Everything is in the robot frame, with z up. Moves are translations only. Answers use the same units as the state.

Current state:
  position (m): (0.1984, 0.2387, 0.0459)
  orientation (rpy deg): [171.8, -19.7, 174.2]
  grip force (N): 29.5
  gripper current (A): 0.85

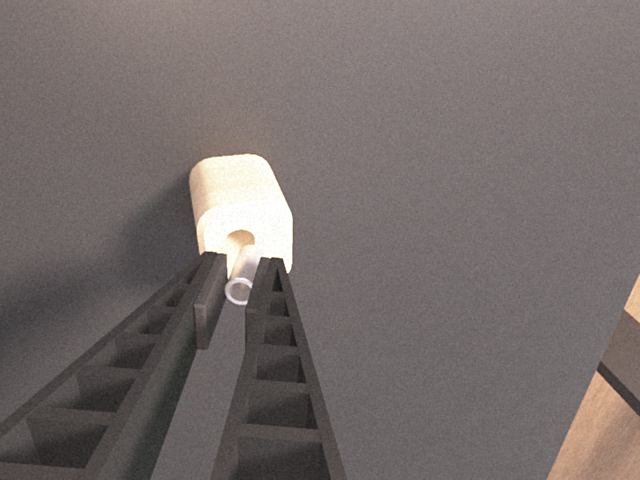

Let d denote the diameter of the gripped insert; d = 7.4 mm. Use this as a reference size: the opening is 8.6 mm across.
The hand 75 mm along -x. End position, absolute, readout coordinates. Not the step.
(0.1234, 0.2387, 0.0459)
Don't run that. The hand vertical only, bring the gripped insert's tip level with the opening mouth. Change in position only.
(0.0000, 0.0000, -0.0079)
